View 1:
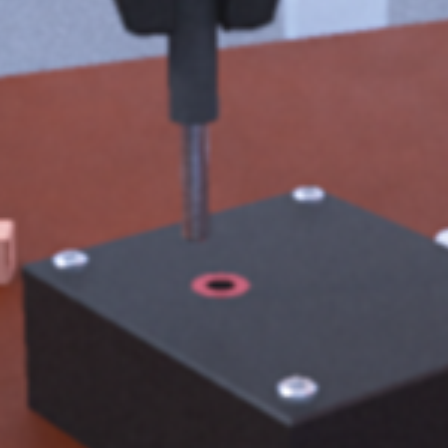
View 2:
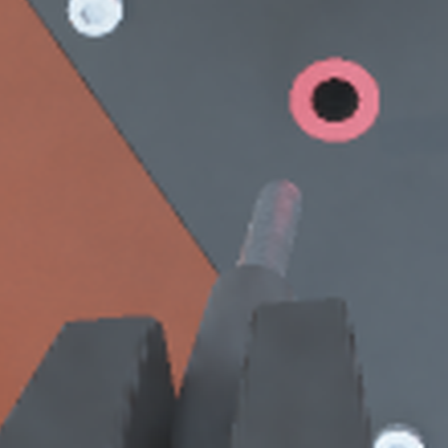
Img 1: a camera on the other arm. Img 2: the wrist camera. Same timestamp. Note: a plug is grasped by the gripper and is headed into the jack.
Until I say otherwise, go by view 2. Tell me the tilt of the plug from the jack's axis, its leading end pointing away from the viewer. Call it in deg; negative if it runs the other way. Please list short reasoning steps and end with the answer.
Leading end at (281, 197)
30 mm back along its center line: (228, 390)
If it were straight, that would be at (236, 403)
The difference has a component of 11.2 px toward the viewer
At about 11.89 px/mm, that's 11.2 / 11.89 = 0.9 mm
Its back end leans asin(0.9 / 30) = 2° that way, so its leading end points away from the viewer
So: +2
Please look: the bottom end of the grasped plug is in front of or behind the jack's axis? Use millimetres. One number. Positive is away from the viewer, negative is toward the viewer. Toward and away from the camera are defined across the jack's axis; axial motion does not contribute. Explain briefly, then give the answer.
View 2: leading end at (281, 197), jack at (335, 100)
View 1: leading end at (196, 239), jack at (220, 285)
Let g be the gap along the axis, d the offset away from view 2's camera, and s the offset to the right in view 2
s ≈ -3.1 mm
In view 2 it looks 9.2 mm out along the axis: 0.45 g + 0.89 d + 0.02 s = 9.2
In view 1 it looks 6.6 mm out along the axis: 0.92 g - 0.39 d - 0.03 s = 6.6
Solving: g = 9.5 mm, d = 5.6 mm
So: +5.6
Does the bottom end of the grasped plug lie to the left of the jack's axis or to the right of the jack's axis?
Left
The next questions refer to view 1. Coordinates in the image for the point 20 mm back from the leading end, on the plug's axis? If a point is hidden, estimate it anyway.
(193, 103)
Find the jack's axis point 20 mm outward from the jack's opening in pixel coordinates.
(221, 157)
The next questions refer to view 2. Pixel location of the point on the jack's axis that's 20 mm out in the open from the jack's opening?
(315, 209)
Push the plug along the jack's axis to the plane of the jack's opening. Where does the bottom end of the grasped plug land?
(292, 146)
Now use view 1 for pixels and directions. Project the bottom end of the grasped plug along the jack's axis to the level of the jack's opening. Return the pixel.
(196, 299)
